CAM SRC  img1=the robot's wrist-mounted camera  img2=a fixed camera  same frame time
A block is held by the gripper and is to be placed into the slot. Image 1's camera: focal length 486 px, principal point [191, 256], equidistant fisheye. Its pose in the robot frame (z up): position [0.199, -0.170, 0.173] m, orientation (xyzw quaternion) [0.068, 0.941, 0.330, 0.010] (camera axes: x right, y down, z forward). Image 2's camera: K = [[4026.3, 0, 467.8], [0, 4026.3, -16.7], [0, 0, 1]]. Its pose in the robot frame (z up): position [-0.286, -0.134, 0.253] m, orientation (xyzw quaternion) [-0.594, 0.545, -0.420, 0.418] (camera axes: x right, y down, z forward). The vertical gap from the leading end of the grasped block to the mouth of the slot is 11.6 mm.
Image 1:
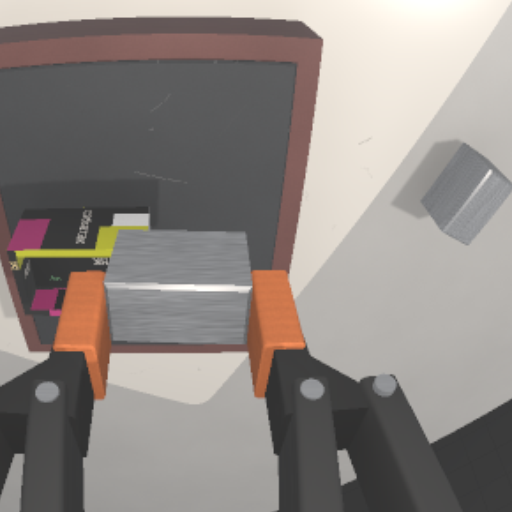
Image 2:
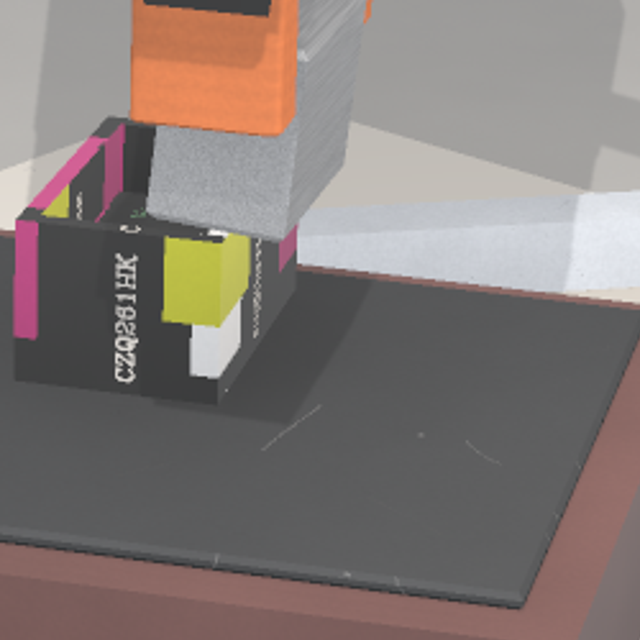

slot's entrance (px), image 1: [80, 284]
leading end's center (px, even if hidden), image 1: [182, 257]
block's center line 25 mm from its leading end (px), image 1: [177, 315]
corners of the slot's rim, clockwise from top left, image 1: [16, 257], [137, 256], [141, 310], [31, 309]
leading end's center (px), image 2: [246, 194]
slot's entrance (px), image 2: [162, 177]
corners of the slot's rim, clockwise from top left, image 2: [121, 124], [277, 141], [207, 234], [41, 215]
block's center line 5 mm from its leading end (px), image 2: [251, 158]
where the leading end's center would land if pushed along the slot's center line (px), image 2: [244, 276]
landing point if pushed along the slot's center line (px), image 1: [181, 232]
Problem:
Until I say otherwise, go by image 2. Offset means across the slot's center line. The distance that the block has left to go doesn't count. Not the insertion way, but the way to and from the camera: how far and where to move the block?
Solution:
37.4 mm farther from the camera
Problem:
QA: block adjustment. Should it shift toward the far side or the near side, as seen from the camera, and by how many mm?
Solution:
Far side, 37.4 mm
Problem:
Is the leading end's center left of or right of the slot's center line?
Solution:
right
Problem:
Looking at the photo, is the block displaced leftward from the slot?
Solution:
No
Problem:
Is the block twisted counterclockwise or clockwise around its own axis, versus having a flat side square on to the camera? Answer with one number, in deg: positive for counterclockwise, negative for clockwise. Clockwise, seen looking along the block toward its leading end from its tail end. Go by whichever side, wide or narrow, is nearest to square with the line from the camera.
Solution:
-12
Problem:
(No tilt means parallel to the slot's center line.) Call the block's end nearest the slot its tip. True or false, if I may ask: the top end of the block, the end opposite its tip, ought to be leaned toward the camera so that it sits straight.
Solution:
True
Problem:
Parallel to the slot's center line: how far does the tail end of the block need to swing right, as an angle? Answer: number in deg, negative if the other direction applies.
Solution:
-6
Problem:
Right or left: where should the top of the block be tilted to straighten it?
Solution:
left
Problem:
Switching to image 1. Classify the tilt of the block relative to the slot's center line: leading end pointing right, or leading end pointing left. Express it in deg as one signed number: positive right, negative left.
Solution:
+4
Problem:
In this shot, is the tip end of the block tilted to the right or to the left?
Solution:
It's tilted to the right.
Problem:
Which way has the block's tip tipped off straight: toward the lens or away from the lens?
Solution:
Away from the lens, by 4°.
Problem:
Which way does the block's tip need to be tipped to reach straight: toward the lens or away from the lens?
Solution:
Toward the lens, by 4°.
